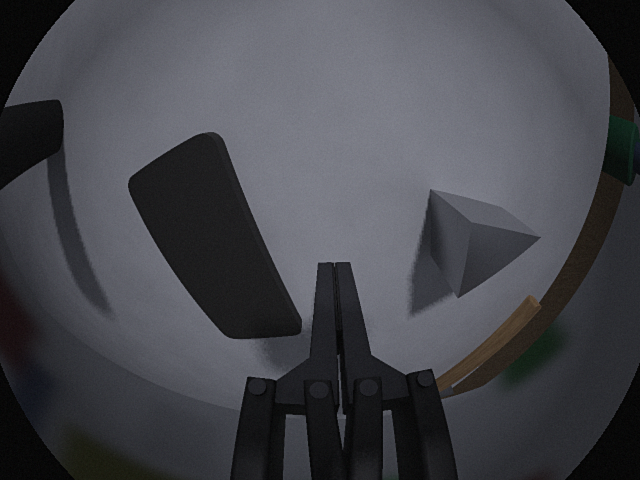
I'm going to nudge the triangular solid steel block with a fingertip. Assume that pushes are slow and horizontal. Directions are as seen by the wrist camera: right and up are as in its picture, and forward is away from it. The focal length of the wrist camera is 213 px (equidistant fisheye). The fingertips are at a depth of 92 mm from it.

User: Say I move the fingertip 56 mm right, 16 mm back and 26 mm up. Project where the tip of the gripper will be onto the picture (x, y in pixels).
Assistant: (466, 217)

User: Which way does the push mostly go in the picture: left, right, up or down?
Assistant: right

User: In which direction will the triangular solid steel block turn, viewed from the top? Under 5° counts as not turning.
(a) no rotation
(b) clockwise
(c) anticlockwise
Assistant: b
